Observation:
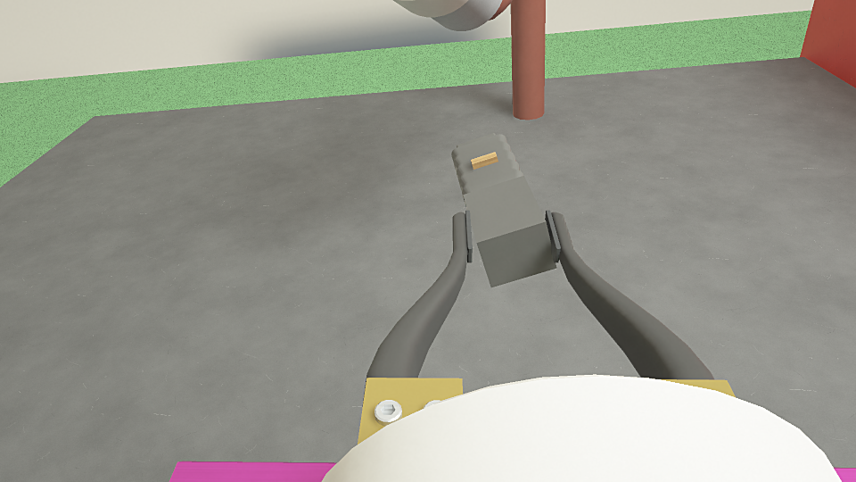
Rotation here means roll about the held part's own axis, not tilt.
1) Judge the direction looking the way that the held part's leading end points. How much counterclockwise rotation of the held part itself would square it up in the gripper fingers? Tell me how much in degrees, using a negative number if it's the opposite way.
-16.6

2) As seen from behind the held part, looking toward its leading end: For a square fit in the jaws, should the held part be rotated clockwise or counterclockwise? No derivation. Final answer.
clockwise
